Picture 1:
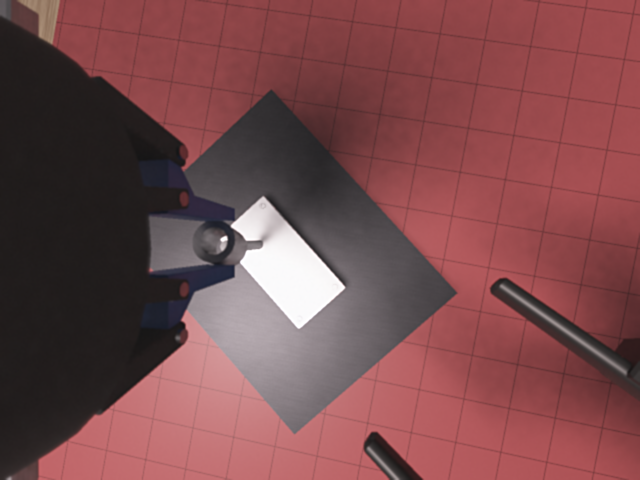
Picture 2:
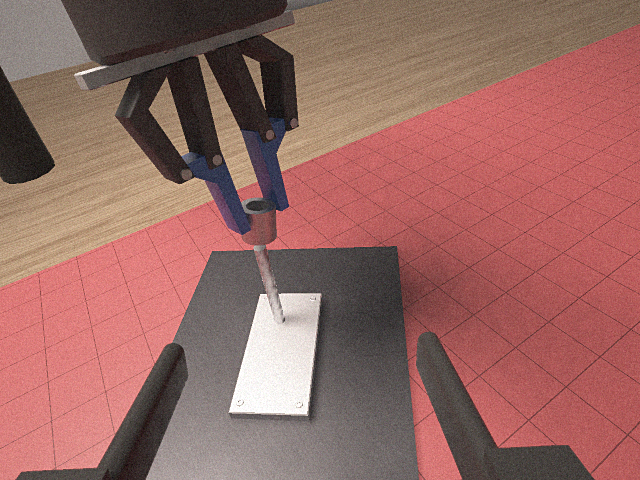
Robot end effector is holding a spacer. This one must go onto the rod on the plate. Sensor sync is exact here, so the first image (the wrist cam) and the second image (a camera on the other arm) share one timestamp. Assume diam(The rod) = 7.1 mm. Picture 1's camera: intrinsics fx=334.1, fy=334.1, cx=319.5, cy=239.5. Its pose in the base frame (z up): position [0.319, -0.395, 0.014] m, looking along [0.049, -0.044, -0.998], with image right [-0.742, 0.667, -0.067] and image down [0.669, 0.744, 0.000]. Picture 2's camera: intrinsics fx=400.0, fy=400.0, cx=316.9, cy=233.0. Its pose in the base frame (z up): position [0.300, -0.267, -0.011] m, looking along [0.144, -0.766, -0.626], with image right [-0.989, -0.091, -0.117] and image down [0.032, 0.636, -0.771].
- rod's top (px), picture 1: (227, 246)
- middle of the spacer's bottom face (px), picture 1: (228, 248)
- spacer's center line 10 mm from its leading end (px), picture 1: (221, 244)
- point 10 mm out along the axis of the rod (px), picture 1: (220, 247)
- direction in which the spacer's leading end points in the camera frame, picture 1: [0.07, 0.19, 0.98]
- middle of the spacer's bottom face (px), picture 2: (259, 236)
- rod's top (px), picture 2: (259, 247)
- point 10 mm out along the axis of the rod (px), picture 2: (255, 233)
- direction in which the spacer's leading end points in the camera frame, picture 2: [-0.02, 0.85, 0.52]
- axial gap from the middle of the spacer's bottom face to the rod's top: 10.4 mm
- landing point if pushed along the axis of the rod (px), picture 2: (263, 250)
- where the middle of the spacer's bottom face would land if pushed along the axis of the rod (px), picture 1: (235, 247)
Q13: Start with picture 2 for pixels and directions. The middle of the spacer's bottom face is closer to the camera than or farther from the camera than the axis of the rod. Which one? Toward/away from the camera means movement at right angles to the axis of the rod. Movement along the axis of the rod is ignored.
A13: closer
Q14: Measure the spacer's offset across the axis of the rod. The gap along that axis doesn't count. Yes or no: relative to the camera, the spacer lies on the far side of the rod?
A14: No
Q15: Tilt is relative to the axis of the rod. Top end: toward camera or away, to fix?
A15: toward
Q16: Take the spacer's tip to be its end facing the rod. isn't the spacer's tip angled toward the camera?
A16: yes
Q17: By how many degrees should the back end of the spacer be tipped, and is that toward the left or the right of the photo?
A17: 10°, toward the left.
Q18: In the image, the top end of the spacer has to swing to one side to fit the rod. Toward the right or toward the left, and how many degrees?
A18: Toward the left, 10°
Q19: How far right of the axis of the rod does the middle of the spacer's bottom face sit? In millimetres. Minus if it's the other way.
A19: 1.4
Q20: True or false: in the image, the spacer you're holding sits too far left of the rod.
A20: False
